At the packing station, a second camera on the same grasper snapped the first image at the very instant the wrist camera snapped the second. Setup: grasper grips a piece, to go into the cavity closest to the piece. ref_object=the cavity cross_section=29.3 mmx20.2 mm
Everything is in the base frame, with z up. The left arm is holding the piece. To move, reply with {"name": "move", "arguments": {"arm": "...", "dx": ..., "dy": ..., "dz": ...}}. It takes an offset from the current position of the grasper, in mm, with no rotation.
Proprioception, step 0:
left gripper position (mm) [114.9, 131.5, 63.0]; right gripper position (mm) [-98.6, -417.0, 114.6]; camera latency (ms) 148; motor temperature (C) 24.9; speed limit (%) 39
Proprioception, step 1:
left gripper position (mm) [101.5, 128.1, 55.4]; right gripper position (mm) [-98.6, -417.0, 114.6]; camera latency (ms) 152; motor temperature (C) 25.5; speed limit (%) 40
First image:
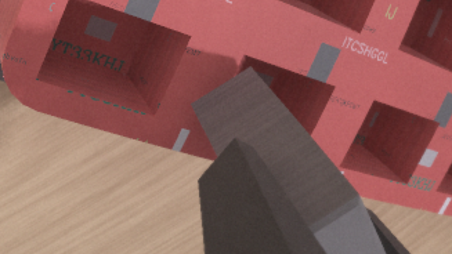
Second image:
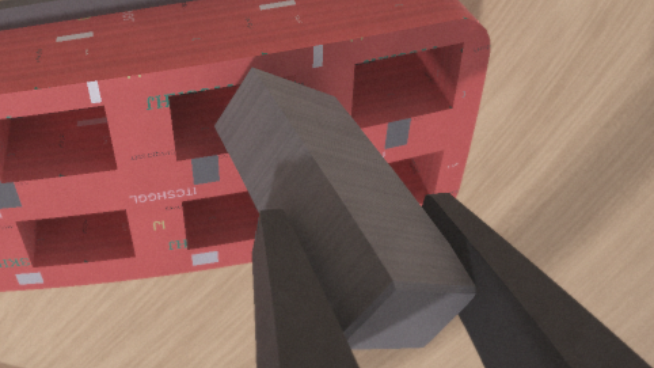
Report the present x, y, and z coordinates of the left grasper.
[101.5, 128.1, 55.4]

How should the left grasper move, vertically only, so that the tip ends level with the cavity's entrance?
{"name": "move", "arguments": {"arm": "left", "dx": 0.0, "dy": 0.0, "dz": -4.3}}

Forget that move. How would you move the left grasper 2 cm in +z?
{"name": "move", "arguments": {"arm": "left", "dx": 0.0, "dy": 0.0, "dz": 20.0}}
